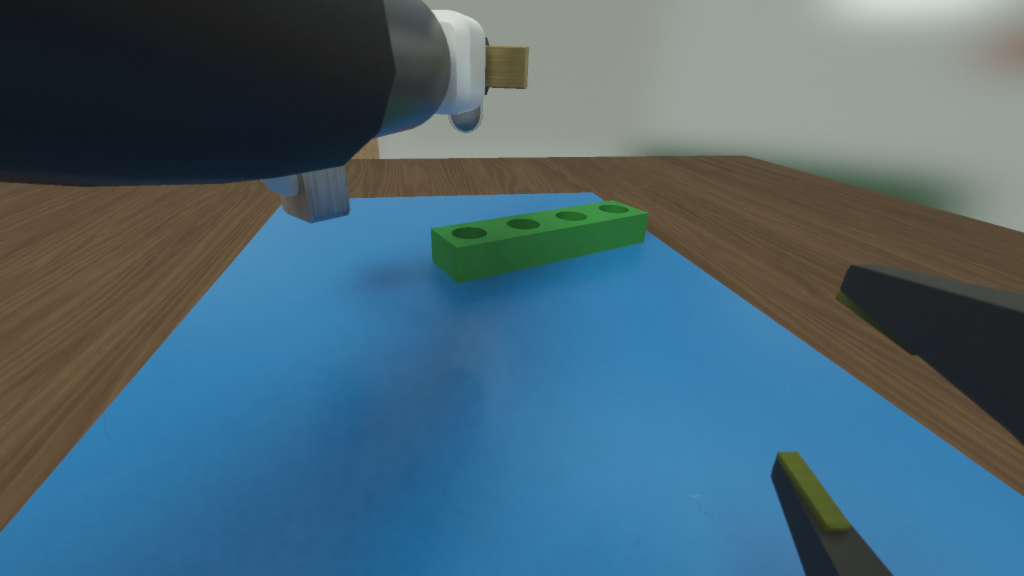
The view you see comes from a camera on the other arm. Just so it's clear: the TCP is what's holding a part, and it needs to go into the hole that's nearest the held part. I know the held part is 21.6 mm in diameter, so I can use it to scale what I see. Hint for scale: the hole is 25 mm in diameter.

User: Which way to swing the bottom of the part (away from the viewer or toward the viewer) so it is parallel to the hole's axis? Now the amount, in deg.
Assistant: 0°

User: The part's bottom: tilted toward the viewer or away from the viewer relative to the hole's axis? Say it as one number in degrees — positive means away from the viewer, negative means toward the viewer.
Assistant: 0

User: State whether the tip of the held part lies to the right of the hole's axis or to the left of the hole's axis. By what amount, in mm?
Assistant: left, 1.2 mm
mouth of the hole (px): [469, 232]
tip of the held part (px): [466, 132]
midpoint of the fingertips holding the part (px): [465, 67]
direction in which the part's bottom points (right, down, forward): [-0.01, 0.90, 0.44]
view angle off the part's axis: 83°
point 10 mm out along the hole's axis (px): [469, 219]
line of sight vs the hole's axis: 71°
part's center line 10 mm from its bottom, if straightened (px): [465, 115]
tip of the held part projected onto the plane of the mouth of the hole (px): [467, 234]
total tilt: 1°
